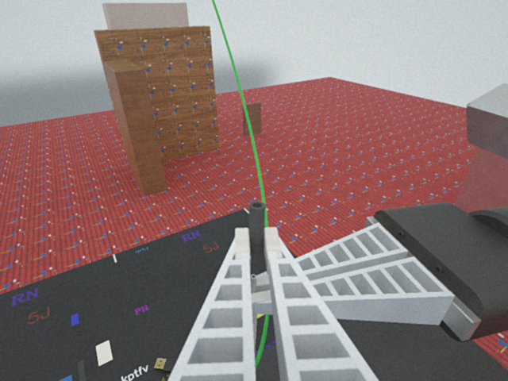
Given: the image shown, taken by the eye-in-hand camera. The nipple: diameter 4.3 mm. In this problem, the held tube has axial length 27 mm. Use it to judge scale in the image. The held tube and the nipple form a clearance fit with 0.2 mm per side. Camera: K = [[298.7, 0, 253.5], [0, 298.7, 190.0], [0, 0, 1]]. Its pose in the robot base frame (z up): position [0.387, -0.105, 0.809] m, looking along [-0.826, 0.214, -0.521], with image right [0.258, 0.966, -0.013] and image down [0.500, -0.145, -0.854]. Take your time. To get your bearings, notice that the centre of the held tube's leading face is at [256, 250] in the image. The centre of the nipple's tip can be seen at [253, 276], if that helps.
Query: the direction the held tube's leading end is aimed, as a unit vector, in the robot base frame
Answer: [0.06, -0.04, -1.00]
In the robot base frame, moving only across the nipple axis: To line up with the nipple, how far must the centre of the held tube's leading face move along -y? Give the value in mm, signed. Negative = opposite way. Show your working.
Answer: Move right ≈ -1.0 mm, along [0.29, 0.95, -0.04]
Move farther from the camera ≈ 2.6 mm, along [-0.96, 0.29, -0.02]
y: -1.0 × 0.95 + 2.6 × 0.29 = -0.2 mm
=> +0.2
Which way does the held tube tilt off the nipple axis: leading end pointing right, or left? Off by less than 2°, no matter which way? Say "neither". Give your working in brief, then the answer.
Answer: Leading end at [256, 250]
20 mm back along its center line: [257, 217]
If it were straight, that would be at [258, 218]
The difference has a component of 1.1 px left
At about 2.1 px/mm, that's 1.1 / 2.1 = 0.5 mm
Its rear end leans asin(0.5 / 20) = 1° that way, so its leading end points right
=> neither
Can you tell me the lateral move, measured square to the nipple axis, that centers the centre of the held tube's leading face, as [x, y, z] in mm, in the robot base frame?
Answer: [-2.8, -0.2, 0.0]
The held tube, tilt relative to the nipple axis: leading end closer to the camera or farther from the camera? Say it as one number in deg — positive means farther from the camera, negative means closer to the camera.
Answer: -3
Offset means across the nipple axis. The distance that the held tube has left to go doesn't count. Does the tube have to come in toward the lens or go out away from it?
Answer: out
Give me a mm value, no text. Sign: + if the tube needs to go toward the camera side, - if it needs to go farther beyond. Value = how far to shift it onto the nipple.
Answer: -2.6
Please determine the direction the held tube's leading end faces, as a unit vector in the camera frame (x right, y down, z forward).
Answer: [-0.01, 0.89, 0.46]
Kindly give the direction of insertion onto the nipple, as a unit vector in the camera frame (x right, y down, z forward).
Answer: [-0.03, 0.86, 0.50]
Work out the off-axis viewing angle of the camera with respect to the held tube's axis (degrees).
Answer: 51°
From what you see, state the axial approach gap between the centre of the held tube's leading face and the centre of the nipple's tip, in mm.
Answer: 21.4 mm
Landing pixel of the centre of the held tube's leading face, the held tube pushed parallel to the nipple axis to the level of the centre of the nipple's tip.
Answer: [255, 280]
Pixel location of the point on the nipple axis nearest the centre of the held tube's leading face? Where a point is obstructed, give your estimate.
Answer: [254, 246]
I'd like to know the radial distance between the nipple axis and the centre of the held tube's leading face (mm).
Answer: 2.8 mm
